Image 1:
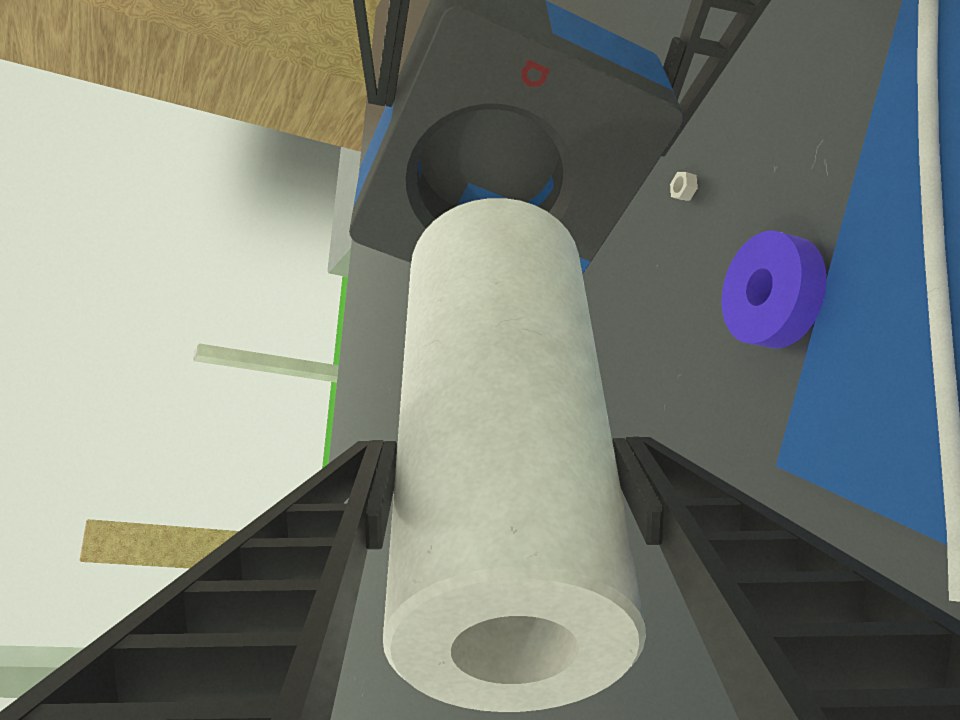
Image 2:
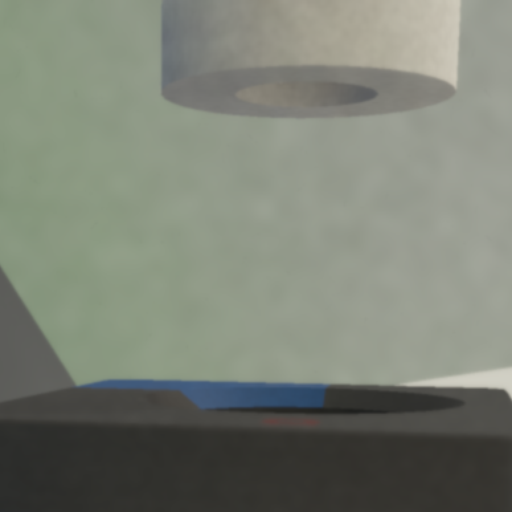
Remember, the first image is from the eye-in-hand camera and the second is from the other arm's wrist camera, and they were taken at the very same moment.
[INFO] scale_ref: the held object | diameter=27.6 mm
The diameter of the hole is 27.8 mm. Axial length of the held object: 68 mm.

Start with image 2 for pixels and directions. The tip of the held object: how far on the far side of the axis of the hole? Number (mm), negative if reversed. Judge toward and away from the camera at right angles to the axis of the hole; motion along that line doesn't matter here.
0

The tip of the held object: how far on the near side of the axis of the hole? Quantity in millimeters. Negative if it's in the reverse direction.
0

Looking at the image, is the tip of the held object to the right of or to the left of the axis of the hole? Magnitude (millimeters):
0 mm

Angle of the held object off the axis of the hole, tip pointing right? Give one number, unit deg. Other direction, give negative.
0
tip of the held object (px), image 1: [495, 271]
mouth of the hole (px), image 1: [490, 183]
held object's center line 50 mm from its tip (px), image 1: [507, 514]
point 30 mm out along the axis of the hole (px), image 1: [495, 277]
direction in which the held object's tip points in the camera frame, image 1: [-0.02, -0.66, 0.75]
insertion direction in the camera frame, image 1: [-0.02, -0.66, 0.75]
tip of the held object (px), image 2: [306, 95]
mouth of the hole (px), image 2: [299, 398]
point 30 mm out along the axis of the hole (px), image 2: [306, 80]
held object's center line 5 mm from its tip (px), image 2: [308, 39]
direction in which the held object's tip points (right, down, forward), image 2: [-0.01, 0.99, 0.15]
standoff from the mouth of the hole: 29 mm
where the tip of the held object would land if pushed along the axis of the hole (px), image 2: [299, 398]
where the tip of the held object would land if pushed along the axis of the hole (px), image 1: [490, 183]

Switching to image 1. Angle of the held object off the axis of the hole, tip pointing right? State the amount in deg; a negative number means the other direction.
0
